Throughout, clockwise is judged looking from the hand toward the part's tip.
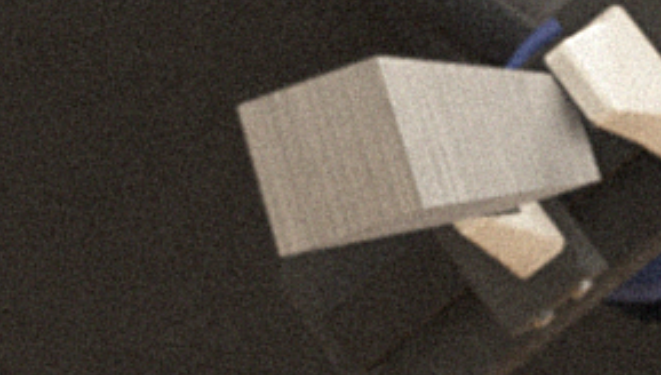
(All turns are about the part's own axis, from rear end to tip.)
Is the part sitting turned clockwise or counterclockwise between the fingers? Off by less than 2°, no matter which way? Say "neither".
counterclockwise
